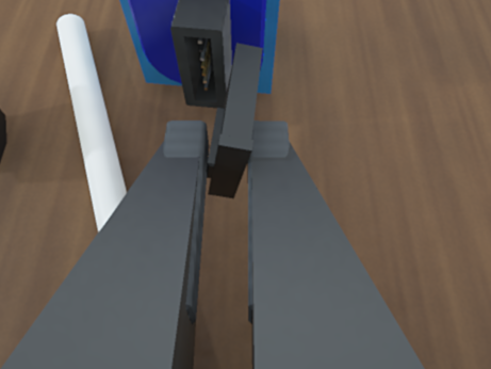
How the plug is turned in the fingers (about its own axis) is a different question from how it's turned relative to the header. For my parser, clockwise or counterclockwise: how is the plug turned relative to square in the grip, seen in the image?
clockwise
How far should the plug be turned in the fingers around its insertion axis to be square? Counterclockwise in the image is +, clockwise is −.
9°
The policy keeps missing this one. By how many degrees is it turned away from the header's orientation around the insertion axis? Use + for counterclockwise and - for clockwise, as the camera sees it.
-9°
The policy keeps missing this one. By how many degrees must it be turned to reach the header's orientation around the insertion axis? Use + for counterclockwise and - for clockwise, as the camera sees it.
9°
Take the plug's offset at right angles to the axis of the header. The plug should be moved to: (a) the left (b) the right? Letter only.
a
